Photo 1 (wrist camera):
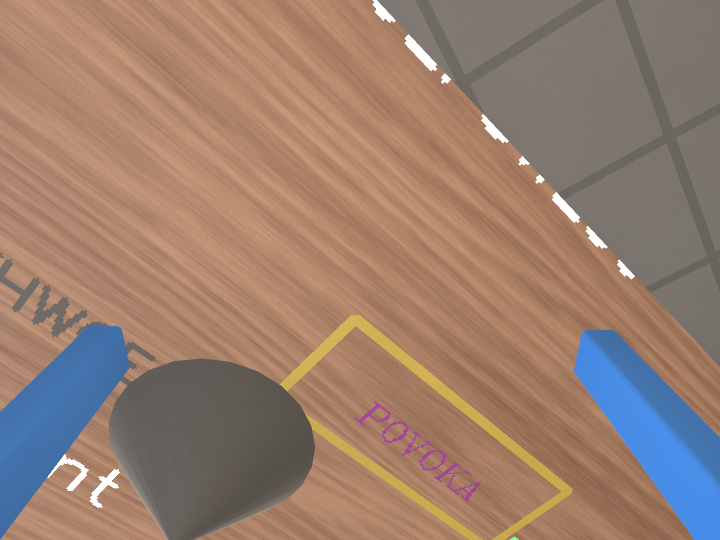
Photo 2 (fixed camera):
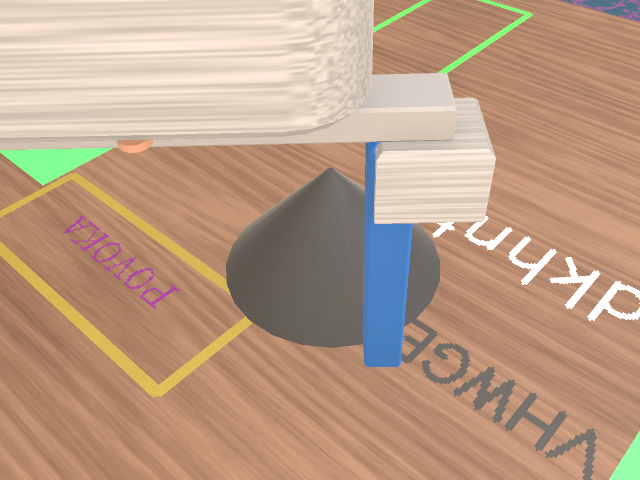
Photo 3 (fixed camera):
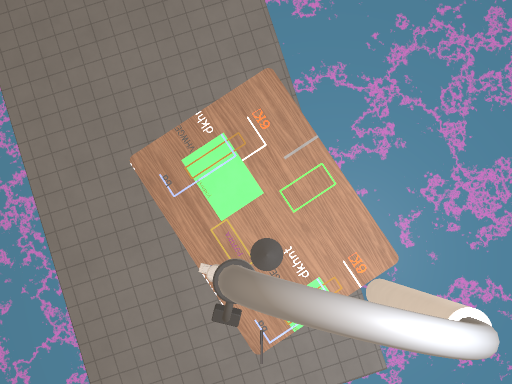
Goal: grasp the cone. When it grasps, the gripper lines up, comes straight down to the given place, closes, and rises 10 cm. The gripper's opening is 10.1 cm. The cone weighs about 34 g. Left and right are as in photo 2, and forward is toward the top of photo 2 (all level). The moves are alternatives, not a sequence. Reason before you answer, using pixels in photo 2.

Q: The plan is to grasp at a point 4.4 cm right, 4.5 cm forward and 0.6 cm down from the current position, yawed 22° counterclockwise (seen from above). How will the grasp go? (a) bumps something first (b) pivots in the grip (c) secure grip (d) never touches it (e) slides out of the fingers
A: Open fingertips: (145, 282) and (489, 183)
Their height above the table: 1.9 cm
Way in: clear.
The fingers overlap it by 1.6 cm from their tips.
They meet a corner or a slope.
That's too steep for friction to hold.
Answer: e

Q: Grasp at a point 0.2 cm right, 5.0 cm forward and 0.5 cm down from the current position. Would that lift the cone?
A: Open fingertips: (2, 223) and (361, 216)
Their height above the table: 1.9 cm
Way in: a finger hits the cone at (367, 200).
Answer: No.
